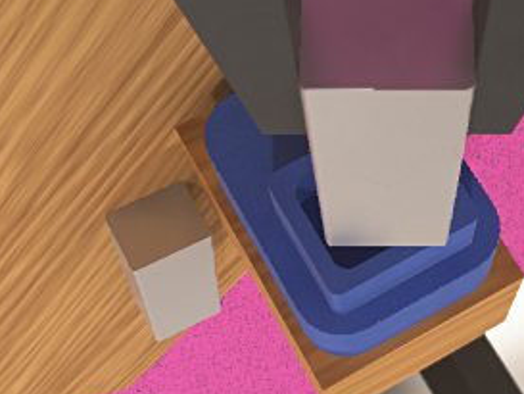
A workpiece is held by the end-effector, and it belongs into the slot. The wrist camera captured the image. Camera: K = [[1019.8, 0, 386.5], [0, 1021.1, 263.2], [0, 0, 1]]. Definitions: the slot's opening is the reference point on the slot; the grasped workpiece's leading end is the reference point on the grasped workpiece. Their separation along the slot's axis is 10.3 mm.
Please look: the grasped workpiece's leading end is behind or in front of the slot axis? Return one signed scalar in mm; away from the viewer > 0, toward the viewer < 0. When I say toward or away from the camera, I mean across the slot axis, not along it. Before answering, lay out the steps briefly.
Leading end at (386, 200), slot at (372, 197)
Gap along the axis ≈ 10.3 mm
Pushed straight in, it lands at (386, 219)
Its miss has a component of 22.9 px toward the viewer
Scale that way ≈ 4.75 px/mm
Offset = 22.9 / 4.75 = 4.8 mm
Answer: -4.8
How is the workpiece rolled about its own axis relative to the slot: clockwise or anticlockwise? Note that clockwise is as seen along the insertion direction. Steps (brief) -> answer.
Across its leading end, its midline runs from (326, 200) to (447, 200)
Matched to the slot, that would run from (334, 229) to (438, 172)
So it's rolled about 30° clockwise
Answer: clockwise
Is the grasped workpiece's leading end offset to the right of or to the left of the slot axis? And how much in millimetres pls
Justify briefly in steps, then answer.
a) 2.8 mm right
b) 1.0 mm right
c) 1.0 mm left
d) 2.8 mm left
Leading end at (386, 200), slot at (372, 197)
Gap along the axis ≈ 10.3 mm
Pushed straight in, it lands at (386, 219)
Its miss has a component of 14.1 px to the right
Scale that way ≈ 5.06 px/mm
Offset = 14.1 / 5.06 = 2.8 mm
Answer: a
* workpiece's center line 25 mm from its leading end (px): (386, 145)
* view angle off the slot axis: 21 degrees
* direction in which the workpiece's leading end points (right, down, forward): [0.00, 0.30, 0.95]
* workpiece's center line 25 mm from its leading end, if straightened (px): (386, 145)
